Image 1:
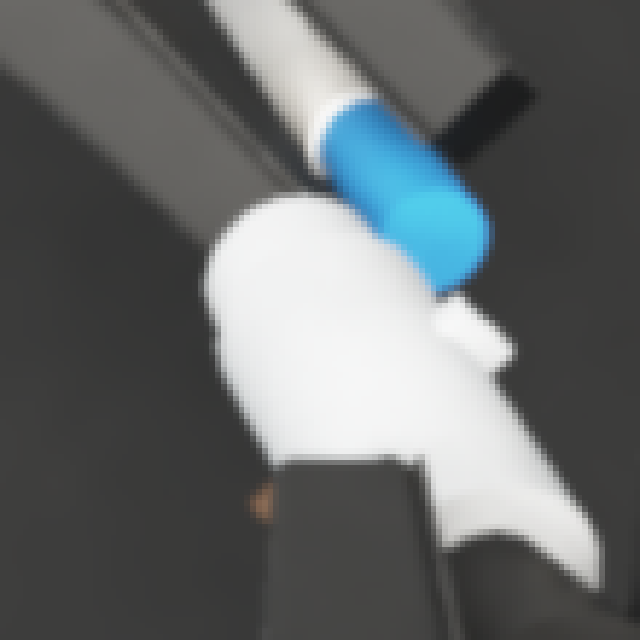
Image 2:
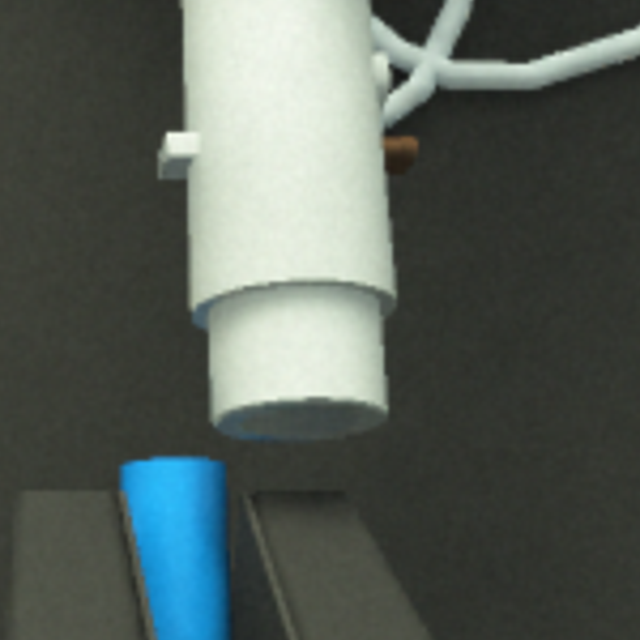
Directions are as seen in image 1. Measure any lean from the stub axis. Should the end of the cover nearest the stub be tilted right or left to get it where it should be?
right
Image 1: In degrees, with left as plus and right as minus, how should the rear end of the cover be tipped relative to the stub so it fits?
+3°
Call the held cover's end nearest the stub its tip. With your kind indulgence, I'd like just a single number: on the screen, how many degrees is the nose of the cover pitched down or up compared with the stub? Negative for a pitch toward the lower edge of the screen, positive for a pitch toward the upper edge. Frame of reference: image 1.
+2°
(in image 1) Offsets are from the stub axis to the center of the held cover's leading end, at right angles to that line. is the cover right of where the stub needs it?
no
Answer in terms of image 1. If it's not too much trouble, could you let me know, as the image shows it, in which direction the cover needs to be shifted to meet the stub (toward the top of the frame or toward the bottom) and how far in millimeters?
Toward the top of the frame, 1 mm
